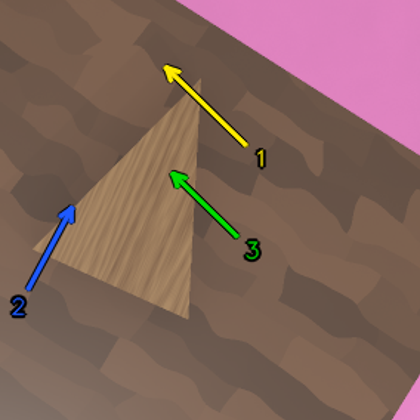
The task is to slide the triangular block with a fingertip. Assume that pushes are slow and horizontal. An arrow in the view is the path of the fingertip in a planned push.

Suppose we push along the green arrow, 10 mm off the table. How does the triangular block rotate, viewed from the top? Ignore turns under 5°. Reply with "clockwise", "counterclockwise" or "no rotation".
counterclockwise
